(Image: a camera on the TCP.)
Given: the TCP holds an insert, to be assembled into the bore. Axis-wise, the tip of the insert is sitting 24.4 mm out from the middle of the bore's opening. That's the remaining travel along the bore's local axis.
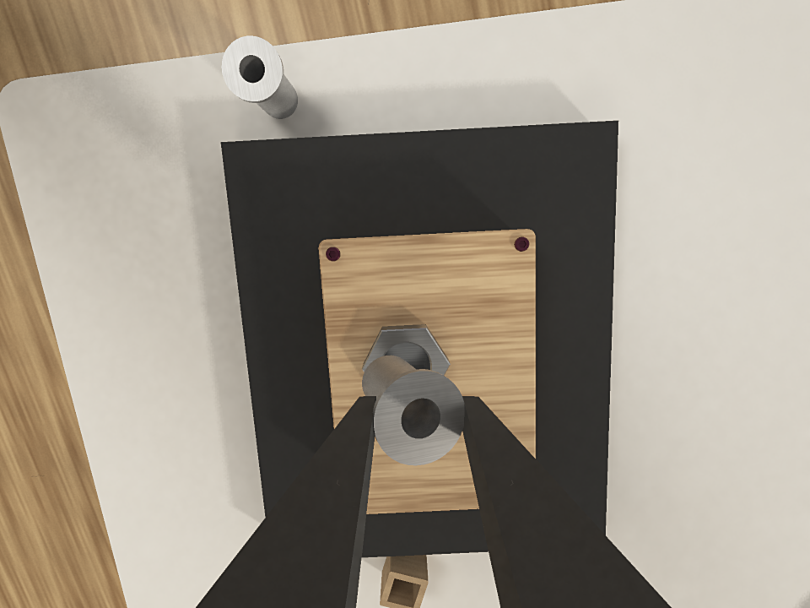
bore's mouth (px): (405, 367)
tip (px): (388, 381)
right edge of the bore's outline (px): (430, 368)
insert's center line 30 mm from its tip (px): (416, 413)
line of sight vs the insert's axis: 20°
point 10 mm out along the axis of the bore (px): (406, 376)
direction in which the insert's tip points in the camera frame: [-0.27, -0.07, 0.96]
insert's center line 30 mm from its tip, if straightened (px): (383, 425)
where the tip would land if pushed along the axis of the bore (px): (391, 358)

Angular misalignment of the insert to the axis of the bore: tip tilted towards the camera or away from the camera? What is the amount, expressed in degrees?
away, 6°

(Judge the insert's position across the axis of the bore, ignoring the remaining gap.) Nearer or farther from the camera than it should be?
nearer

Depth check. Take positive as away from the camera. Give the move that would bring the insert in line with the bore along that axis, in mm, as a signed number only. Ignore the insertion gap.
+2.9

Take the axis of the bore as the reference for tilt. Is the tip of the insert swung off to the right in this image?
No.

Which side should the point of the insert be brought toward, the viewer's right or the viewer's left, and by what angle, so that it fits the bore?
The viewer's right, 15°
